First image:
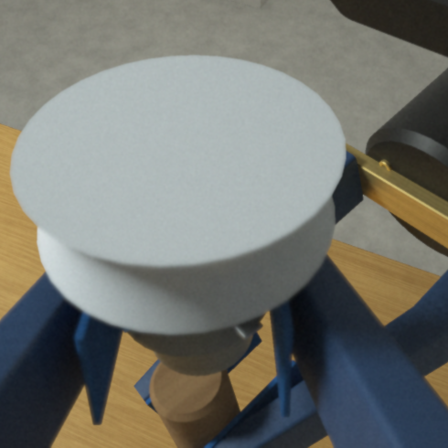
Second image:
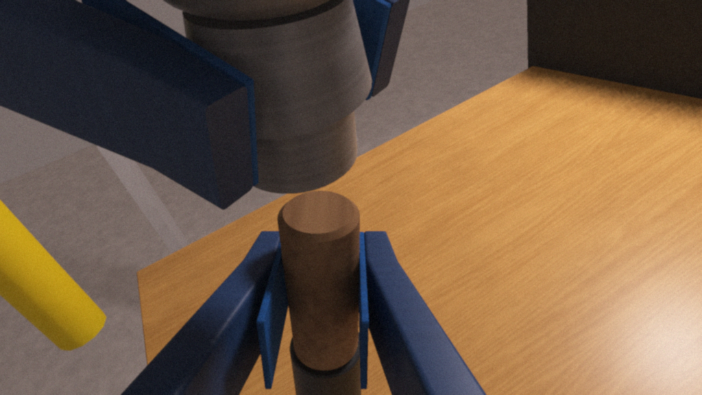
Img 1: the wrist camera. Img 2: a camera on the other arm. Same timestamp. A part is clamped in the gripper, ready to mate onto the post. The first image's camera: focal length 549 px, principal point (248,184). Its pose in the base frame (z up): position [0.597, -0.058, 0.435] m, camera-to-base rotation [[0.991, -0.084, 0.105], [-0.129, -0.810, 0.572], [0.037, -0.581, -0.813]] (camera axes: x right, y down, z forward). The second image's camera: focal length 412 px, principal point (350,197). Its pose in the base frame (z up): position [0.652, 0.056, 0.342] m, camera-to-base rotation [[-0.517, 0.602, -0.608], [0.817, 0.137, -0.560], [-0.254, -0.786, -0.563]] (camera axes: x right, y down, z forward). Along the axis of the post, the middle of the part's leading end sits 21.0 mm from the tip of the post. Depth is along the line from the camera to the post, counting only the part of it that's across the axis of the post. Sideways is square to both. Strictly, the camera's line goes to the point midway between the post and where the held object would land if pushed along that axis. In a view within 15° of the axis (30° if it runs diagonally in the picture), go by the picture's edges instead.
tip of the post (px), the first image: (187,379)
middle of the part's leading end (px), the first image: (201,328)
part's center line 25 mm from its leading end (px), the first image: (194,265)
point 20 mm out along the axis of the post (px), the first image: (170,341)
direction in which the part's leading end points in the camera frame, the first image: [0.00, 0.73, 0.68]
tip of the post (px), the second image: (318,210)
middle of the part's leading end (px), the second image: (298,155)
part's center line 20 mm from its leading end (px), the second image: (281,70)
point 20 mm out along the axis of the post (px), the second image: (314,143)
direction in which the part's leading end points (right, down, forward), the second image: [0.07, 0.75, 0.66]
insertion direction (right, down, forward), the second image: [0.00, 0.82, 0.57]
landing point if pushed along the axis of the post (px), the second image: (304,229)
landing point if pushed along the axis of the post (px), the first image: (215,368)
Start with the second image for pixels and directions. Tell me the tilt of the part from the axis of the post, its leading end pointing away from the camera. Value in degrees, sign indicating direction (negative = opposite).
+6
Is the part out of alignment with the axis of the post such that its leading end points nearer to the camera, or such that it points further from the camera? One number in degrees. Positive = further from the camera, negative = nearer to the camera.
+6
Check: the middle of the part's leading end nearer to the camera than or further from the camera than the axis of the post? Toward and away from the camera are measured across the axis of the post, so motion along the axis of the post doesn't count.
nearer
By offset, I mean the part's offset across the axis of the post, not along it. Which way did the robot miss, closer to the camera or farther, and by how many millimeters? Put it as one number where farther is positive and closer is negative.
-7.4 mm
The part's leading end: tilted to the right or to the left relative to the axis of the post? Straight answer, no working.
right
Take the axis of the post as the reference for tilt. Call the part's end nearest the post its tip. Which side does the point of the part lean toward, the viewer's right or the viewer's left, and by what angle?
The viewer's right, 5°
